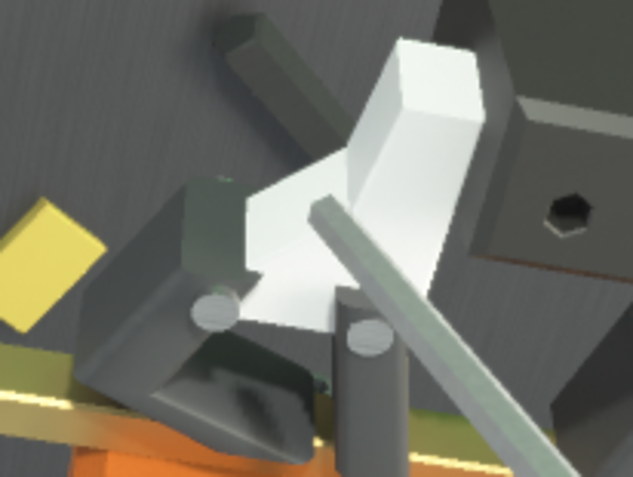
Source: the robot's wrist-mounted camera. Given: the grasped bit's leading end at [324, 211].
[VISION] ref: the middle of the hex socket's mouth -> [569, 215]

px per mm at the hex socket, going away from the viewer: 9.9
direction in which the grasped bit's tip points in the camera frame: [-0.39, -0.51, 0.77]
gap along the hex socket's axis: 5.2 mm
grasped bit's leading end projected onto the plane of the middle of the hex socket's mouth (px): [322, 181]

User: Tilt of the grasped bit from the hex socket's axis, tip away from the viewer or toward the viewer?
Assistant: toward

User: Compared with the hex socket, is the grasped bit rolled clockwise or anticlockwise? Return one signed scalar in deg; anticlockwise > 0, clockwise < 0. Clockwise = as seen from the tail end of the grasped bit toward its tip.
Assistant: -2

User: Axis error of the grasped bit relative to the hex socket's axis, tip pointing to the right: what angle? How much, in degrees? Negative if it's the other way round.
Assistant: -20

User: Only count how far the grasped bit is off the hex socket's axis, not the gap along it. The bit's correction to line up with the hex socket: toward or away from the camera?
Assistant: Away

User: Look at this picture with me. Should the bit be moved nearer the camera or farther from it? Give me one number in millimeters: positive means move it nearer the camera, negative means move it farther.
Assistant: -8.2 mm

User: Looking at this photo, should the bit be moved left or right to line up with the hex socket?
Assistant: It should be moved right.

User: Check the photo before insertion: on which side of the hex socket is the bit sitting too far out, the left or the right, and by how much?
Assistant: The left, 20.2 mm
